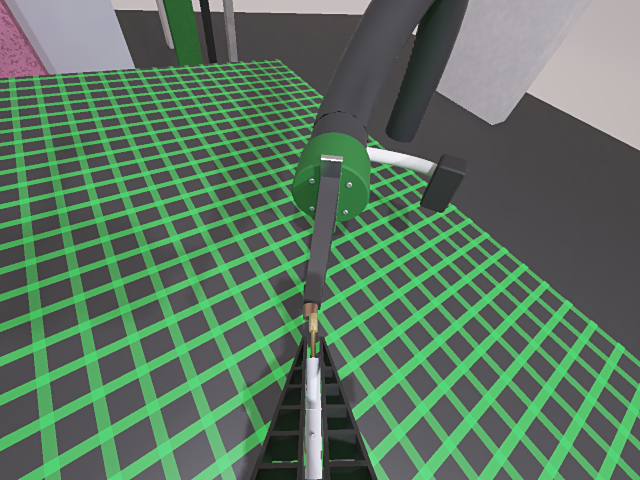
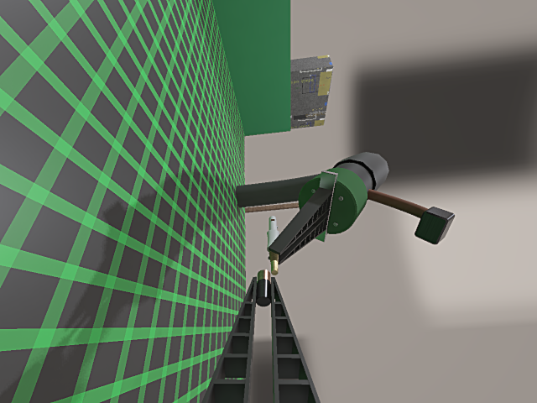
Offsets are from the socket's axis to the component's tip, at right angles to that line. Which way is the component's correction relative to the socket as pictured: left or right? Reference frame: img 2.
Left
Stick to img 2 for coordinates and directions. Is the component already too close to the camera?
Yes
